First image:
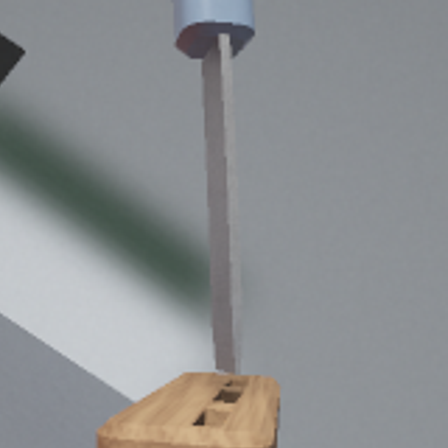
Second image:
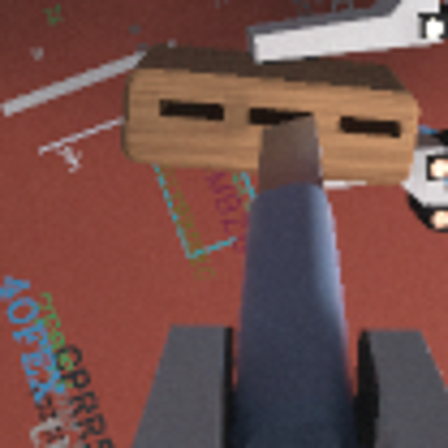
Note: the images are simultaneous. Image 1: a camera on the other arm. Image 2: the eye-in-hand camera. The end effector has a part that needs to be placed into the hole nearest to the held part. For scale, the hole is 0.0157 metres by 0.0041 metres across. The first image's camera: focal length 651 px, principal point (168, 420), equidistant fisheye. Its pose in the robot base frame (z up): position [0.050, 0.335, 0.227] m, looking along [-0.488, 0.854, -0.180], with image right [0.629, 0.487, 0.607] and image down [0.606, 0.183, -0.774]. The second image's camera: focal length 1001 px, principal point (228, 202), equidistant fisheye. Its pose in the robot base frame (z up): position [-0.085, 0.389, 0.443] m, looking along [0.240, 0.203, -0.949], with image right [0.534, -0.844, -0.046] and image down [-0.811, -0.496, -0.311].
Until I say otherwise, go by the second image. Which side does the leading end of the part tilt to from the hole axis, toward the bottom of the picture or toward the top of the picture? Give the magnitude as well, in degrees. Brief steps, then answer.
Leading end at (288, 123)
50 mm back along its center line: (290, 197)
If it were straight, that would be at (296, 179)
The difference has a component of 18.3 px toward the bottom of the picture
At about 4.96 px/mm, that's 18.3 / 4.96 = 3.7 mm
Its rear end leans asin(3.7 / 50) = 4° that way, so its leading end points toward the top of the picture
Answer: Up, 4°
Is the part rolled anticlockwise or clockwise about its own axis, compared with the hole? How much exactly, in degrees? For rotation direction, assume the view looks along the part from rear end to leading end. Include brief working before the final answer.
Across its leading end, its midline runs from (263, 130) to (314, 116)
Matched to the hole, that would run from (262, 120) to (315, 125)
So it's rolled about 21° anticlockwise
Answer: Anticlockwise, 21°
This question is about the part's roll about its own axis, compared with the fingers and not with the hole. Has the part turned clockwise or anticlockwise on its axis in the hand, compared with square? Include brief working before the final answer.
Across its leading end, its midline runs from (263, 130) to (314, 116)
Square in the fingers, that would run from (262, 122) to (315, 123)
So it's rolled about 17° anticlockwise
Answer: Anticlockwise
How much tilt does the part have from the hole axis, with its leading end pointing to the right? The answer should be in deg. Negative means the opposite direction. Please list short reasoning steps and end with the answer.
Leading end at (288, 123)
50 mm back along its center line: (290, 197)
If it were straight, that would be at (296, 179)
The difference has a component of 4.9 px to the left
At about 5.16 px/mm, that's 4.9 / 5.16 = 0.9 mm
Its rear end leans asin(0.9 / 50) = 1° that way, so its leading end points to the right
Answer: 1
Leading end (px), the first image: (227, 372)
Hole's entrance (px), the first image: (227, 395)
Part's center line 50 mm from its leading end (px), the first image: (217, 95)
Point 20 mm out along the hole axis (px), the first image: (232, 283)
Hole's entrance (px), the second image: (281, 118)
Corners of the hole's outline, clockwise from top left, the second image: (250, 107), (313, 113), (312, 129), (248, 123)
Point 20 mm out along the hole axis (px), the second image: (283, 137)
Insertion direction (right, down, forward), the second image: [0.03, -0.29, 0.96]
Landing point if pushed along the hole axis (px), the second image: (288, 119)
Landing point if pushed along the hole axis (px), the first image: (226, 397)
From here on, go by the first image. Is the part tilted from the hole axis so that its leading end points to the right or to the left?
Right
